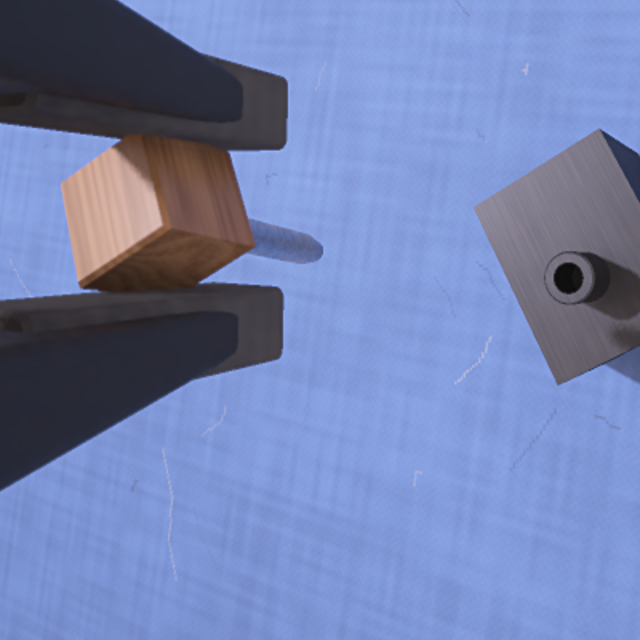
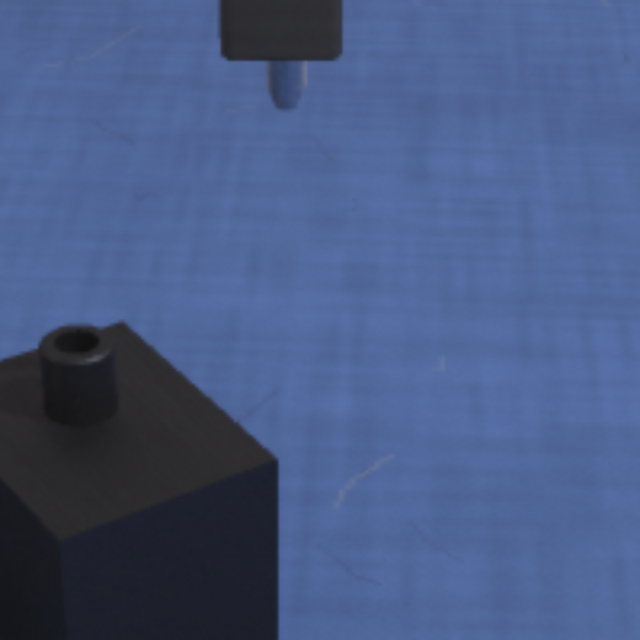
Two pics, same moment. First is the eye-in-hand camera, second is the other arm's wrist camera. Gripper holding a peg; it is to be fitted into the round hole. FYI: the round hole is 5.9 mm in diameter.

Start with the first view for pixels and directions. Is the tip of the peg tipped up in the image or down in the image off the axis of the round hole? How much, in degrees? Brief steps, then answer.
Tip at (315, 251)
30 mm back along its center line: (126, 207)
If it were straight, that would be at (120, 246)
The difference has a component of 38.8 px up in the image
At about 9.26 px/mm, that's 38.8 / 9.26 = 4.2 mm
Its rear end leans asin(4.2 / 30) = 8° that way, so its tip points down in the image
Final answer: 8° down
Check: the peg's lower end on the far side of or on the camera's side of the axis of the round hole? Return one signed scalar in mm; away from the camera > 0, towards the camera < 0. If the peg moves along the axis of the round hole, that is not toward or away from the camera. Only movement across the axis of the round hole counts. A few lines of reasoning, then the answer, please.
The first view: tip at (315, 251), round hole at (568, 278)
The second view: tip at (285, 103), round hole at (76, 342)
Let g be the gap along the axis, d the offset away from the first view's camera, and s the offset downward in the first view
s ≈ -4.3 mm
In the first view it looks 37.6 mm out along the axis: 0.34 g + 0.94 d + 0.05 s = 37.6
In the second view it looks 27.3 mm out along the axis: 0.85 g - 0.02 d + 0.52 s = 27.3
Solving: g = 35.4 mm, d = 27.4 mm
Final answer: 27.4
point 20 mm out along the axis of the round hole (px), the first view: (524, 280)
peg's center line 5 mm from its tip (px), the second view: (285, 68)
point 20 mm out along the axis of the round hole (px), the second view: (66, 207)
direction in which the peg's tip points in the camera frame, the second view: [-0.04, 0.73, 0.68]
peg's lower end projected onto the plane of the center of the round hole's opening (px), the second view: (286, 349)
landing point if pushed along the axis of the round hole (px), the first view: (439, 255)
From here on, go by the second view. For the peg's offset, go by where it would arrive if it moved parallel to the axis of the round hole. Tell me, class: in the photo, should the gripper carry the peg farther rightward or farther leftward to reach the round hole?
It should carry it farther leftward.
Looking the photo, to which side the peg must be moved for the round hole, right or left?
Left
